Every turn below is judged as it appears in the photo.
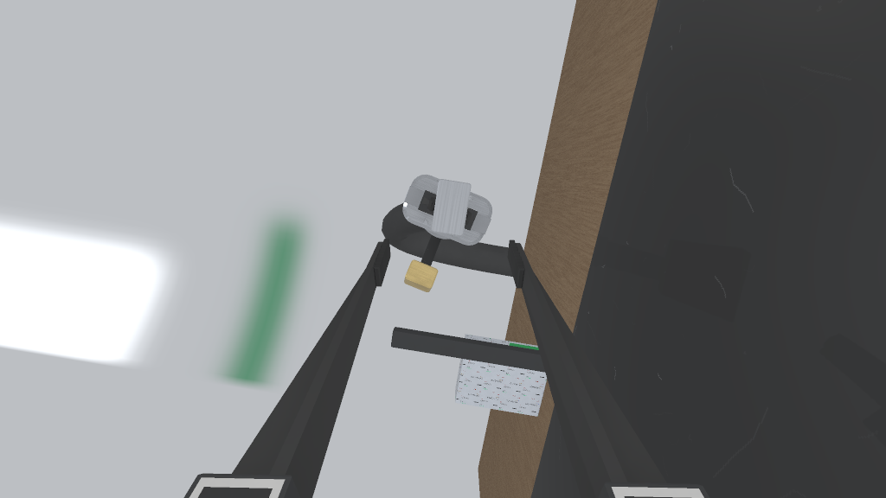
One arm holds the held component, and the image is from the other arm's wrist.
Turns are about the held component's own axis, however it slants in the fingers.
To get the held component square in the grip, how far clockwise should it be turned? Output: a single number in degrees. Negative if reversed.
13.1
